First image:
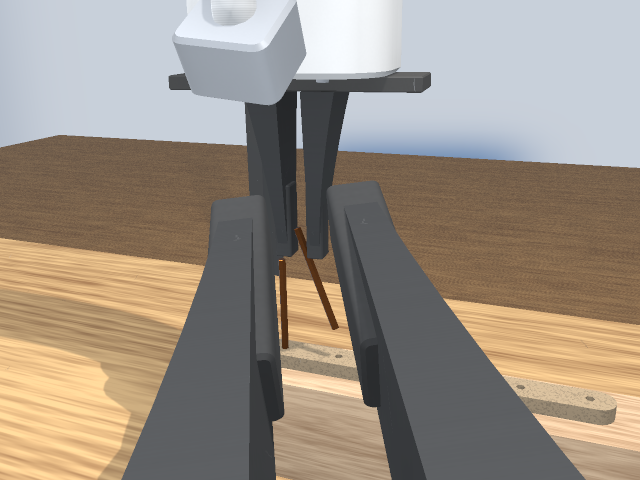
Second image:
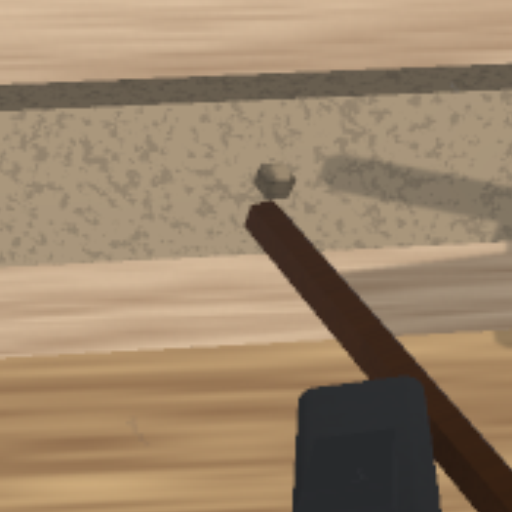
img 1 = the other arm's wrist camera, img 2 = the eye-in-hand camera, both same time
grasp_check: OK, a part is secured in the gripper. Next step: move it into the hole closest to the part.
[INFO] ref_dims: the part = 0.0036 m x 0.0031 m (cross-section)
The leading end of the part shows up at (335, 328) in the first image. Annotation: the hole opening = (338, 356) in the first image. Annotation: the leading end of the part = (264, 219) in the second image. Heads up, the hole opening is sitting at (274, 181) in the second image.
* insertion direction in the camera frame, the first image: [0.02, 0.95, 0.31]
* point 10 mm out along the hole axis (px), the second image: (269, 227)
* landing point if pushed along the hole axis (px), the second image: (272, 144)
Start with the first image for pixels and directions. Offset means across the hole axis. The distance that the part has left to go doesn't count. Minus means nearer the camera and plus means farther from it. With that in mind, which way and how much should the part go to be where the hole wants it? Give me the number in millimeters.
+3 mm
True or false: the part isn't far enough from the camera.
True
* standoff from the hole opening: 16 mm
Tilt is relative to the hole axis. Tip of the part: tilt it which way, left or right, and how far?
20° to the left
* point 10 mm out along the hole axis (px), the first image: (338, 337)
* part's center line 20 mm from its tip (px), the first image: (320, 288)
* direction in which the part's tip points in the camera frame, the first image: [0.35, 0.92, 0.16]
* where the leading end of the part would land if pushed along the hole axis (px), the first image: (335, 359)
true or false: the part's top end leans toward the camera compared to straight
false
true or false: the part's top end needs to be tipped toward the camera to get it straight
true
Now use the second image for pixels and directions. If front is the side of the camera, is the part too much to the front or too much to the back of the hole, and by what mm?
Too much to the front, 3 mm.
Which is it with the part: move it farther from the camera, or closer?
Move it farther from the camera, 3 mm.
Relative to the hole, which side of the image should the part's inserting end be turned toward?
Right
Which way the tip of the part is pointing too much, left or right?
It points too much to the left.
